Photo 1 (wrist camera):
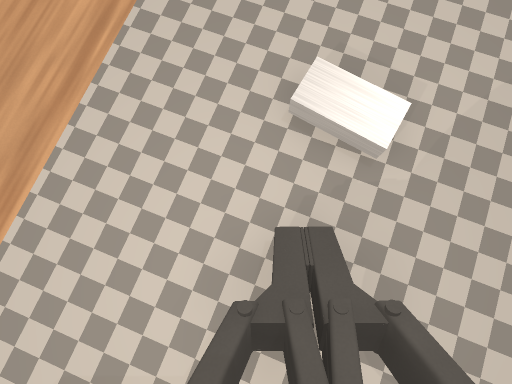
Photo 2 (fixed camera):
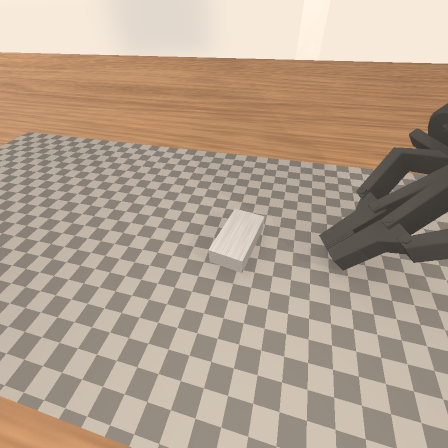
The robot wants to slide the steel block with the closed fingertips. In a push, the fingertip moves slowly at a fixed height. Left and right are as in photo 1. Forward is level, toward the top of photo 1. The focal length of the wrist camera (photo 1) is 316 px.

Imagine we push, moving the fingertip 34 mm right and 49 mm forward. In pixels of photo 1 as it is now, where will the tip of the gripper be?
(377, 127)

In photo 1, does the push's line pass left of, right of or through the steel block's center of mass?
Right of it

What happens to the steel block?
It slides, and turns counterclockwise by about 35° (seen from above).
